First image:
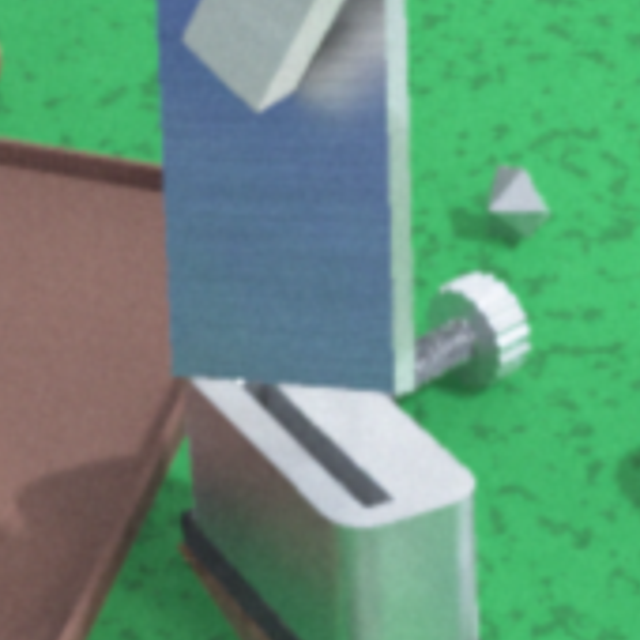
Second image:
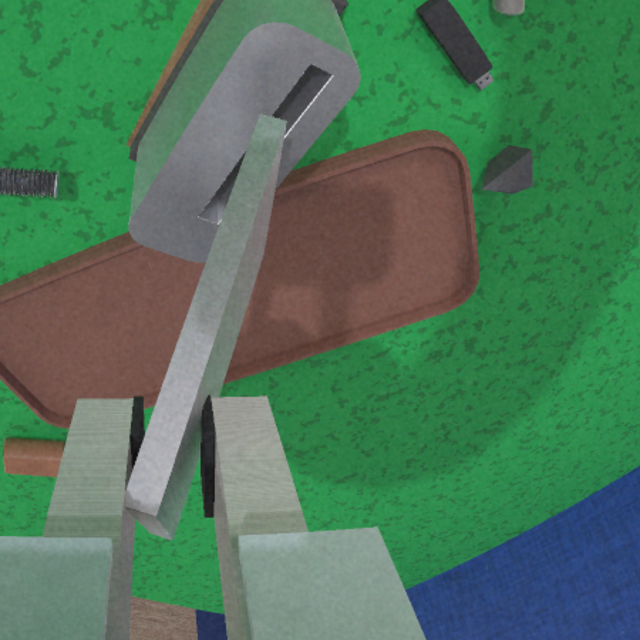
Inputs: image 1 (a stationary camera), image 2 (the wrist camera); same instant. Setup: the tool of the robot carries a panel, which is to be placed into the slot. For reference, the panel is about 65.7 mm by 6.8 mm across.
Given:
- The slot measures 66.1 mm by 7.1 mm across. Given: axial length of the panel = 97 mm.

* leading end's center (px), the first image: (289, 383)
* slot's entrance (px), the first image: (313, 439)
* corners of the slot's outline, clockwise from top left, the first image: (237, 383), (265, 375), (394, 499), (365, 508)
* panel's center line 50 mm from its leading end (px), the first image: (282, 158)
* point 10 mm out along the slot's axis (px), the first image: (310, 400)
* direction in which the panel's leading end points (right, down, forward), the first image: [0.03, 0.97, 0.22]
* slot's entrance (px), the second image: (259, 151)
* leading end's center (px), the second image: (262, 193)
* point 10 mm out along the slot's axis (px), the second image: (261, 173)
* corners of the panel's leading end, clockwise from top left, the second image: (260, 113), (287, 120), (263, 254), (244, 248)
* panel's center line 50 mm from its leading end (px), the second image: (211, 347)
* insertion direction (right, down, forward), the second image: [-0.01, -0.84, 0.54]
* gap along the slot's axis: 13.1 mm
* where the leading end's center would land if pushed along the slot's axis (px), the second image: (259, 165)
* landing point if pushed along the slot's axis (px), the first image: (293, 434)
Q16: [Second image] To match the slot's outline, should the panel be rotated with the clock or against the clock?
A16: with
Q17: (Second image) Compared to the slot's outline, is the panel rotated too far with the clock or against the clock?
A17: against
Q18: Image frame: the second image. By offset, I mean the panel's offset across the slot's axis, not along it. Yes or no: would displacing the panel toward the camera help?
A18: Yes
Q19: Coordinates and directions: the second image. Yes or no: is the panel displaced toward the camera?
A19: No
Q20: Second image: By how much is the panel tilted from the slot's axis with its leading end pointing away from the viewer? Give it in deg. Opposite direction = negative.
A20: -9.4
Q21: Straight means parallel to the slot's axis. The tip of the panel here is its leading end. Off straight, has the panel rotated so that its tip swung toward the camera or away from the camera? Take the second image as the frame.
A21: Toward the camera
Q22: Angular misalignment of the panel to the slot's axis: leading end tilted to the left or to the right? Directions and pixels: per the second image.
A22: right
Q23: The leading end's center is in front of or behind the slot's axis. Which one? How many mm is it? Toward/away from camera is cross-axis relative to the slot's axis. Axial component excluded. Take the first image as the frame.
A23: behind, 3.0 mm
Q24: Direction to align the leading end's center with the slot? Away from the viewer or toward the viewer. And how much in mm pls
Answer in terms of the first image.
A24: toward, 3.0 mm
